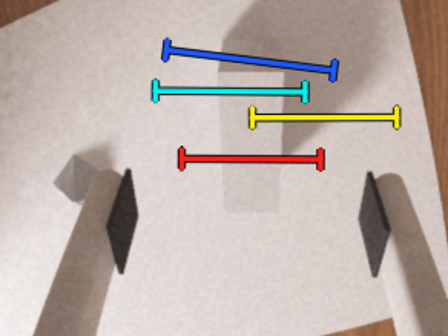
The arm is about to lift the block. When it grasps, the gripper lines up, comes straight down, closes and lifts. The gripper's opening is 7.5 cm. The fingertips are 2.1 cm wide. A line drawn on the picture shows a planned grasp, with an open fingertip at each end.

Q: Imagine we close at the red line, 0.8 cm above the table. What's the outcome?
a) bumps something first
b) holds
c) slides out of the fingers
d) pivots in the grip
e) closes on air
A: b
